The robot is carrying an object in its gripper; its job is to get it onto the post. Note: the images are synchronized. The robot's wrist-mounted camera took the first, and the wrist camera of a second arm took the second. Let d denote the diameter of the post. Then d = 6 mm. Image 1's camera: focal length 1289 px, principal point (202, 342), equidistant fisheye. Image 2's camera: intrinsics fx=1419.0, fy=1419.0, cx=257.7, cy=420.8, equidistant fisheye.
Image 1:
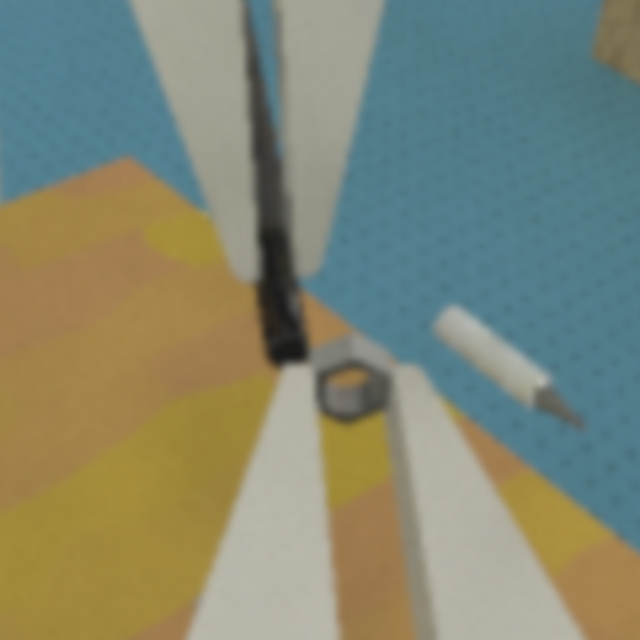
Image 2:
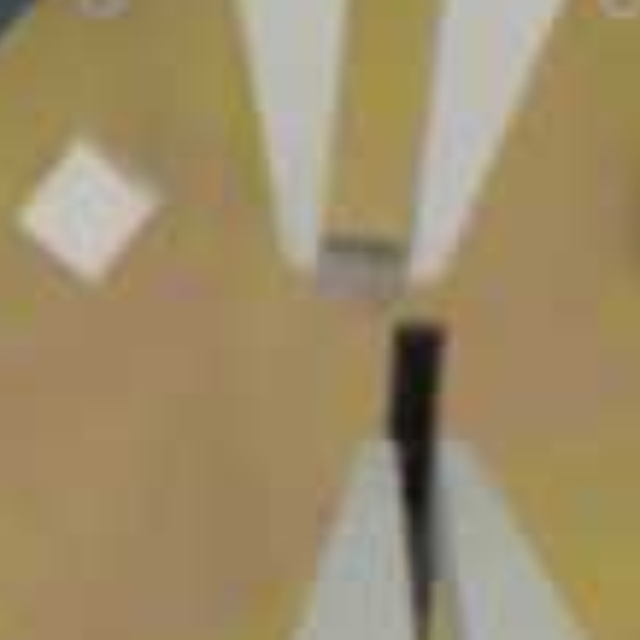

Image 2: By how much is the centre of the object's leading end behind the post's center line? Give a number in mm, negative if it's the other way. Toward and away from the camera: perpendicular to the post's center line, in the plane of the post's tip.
-1
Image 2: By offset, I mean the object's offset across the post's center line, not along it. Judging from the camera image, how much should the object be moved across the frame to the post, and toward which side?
7 mm toward the right
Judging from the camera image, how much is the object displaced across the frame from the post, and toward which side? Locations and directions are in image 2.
7 mm toward the left
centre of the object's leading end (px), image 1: (347, 365)
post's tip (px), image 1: (288, 354)
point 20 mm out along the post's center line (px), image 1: (308, 472)
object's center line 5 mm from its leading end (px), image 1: (350, 392)
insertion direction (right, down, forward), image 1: [-0.07, -0.67, 0.74]
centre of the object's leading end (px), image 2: (358, 294)
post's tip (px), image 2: (419, 325)
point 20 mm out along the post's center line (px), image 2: (431, 141)
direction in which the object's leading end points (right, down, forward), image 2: [-0.10, 0.92, 0.38]
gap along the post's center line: 4 mm
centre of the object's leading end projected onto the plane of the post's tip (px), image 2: (356, 325)
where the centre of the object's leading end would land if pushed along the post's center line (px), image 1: (342, 346)
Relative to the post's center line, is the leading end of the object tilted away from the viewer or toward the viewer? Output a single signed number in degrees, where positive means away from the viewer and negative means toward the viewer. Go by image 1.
+3
